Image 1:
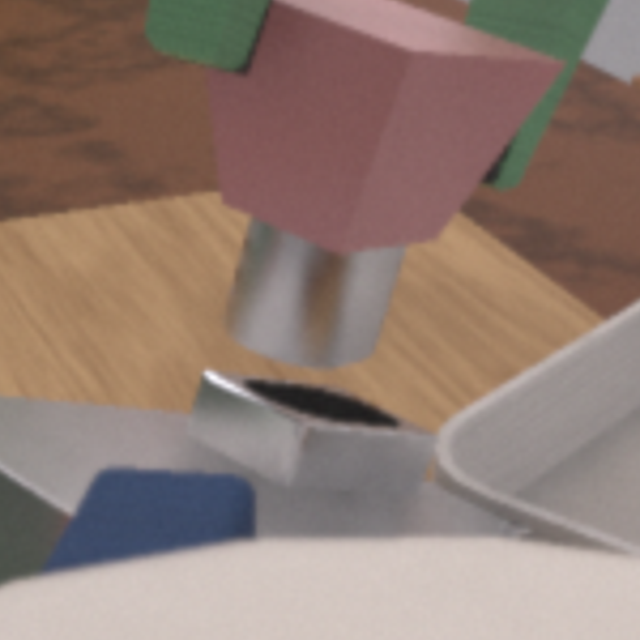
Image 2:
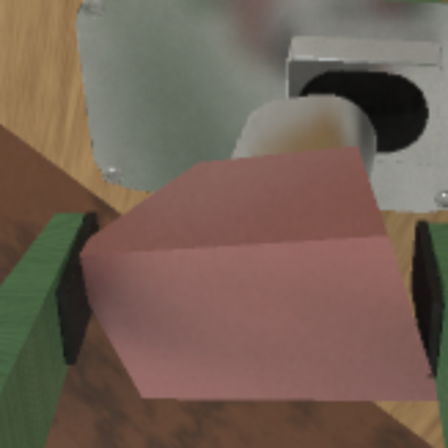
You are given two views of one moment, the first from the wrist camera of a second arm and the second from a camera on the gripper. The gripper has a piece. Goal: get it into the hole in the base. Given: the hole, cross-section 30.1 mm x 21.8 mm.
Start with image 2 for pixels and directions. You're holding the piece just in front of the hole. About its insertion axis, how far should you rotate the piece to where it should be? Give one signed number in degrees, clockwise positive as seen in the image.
+17°

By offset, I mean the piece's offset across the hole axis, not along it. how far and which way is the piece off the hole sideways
10.9 mm left

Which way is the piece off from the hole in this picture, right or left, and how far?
Left, 10.9 mm

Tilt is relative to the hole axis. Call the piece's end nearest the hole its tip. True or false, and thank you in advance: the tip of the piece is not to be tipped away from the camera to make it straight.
False

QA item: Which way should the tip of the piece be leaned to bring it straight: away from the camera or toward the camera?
The tip should be leaned 5° away from the camera.

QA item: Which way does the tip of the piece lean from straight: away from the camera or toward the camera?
The tip leans 5° toward the camera.

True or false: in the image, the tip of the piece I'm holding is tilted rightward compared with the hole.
True

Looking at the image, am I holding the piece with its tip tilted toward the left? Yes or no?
No

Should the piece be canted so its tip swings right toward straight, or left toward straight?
Left

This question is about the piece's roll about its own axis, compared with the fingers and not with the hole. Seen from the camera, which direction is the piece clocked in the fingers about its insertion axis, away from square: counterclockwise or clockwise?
counterclockwise

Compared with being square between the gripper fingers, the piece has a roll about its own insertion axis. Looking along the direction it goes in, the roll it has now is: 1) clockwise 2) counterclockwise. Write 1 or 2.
2
